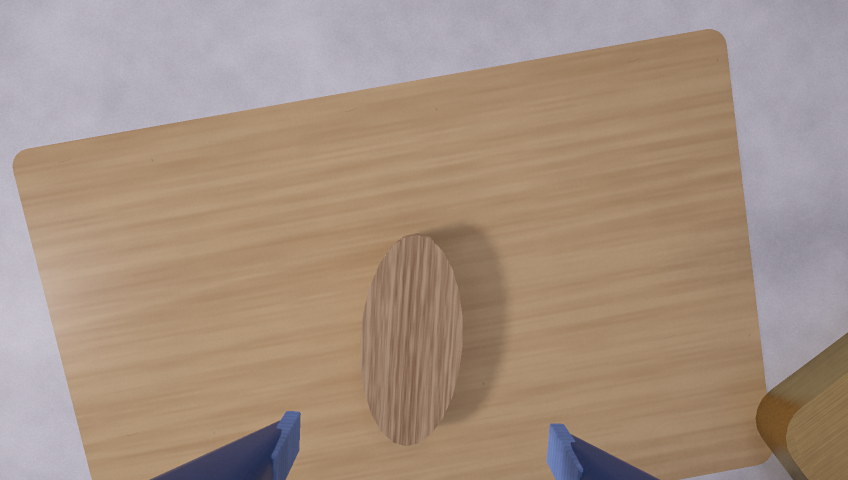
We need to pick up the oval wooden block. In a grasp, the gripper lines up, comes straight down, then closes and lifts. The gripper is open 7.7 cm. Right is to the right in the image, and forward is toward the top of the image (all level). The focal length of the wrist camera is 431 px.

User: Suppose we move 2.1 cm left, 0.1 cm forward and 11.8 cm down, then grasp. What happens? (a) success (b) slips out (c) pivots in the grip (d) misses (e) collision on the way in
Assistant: e

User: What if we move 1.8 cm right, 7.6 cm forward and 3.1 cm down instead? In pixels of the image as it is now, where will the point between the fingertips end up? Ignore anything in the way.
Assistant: (472, 193)

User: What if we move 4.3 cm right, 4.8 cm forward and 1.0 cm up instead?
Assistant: (578, 288)

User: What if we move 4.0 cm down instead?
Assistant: (422, 383)

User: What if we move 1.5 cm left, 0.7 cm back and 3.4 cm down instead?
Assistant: (385, 407)

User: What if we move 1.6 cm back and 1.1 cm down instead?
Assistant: (424, 464)

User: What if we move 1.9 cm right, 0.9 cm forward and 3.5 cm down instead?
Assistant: (471, 366)
